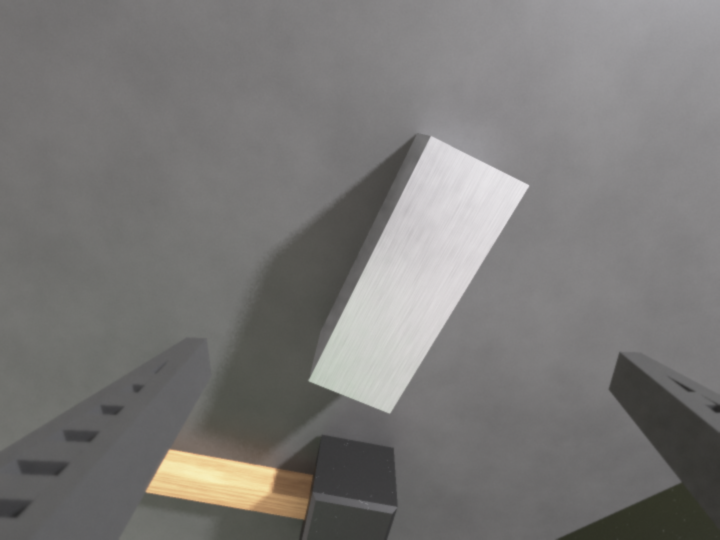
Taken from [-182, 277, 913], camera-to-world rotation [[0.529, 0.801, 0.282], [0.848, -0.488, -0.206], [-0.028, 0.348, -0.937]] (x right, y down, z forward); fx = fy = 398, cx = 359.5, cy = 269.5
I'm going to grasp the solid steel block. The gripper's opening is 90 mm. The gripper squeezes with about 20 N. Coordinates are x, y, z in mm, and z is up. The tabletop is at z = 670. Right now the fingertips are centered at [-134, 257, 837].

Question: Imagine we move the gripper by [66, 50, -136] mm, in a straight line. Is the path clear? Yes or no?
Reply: No

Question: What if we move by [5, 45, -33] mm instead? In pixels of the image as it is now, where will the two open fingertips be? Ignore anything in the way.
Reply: [385, 235] and [709, 245]

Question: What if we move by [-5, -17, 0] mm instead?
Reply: [139, 374] and [533, 388]

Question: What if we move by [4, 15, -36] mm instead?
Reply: [301, 277] and [599, 286]

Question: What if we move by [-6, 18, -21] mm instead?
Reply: [277, 263] and [628, 274]
